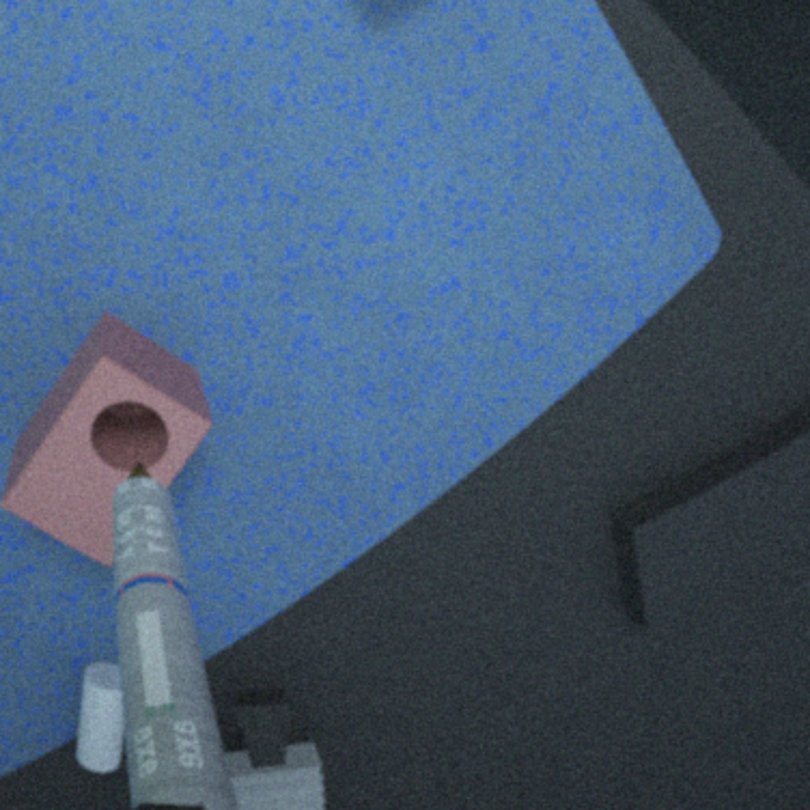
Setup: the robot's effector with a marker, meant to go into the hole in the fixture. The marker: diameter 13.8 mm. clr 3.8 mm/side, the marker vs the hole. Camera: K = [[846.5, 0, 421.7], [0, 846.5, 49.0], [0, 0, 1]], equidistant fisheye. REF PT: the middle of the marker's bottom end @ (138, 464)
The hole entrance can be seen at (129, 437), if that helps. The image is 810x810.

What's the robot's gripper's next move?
It's lined up and straight, so slide it straight in.
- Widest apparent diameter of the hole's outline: 79 px
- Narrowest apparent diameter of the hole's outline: 70 px
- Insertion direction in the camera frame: [-0.34, 0.04, 0.94]
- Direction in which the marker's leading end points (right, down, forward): [-0.34, 0.04, 0.94]
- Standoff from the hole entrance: 19 mm
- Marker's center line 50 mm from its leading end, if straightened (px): (148, 568)
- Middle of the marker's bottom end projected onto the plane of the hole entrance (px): (136, 435)
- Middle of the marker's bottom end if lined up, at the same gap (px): (131, 466)
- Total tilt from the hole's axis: 0°
